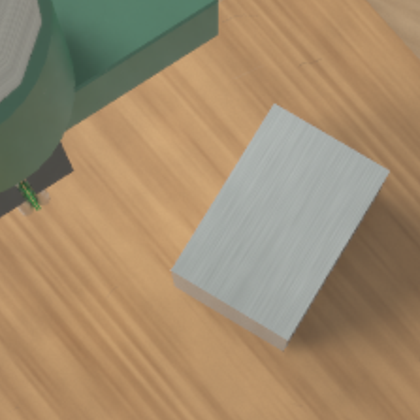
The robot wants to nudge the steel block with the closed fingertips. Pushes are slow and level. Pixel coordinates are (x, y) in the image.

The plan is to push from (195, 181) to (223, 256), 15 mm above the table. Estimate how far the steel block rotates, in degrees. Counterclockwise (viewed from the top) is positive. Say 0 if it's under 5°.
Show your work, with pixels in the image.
In the image, it goes mostly down.
The center of mass is at (278, 230).
The push's line passes left of the center of mass.
Pushing down, left of the center of mass, turns it counterclockwise.
Answer: 26
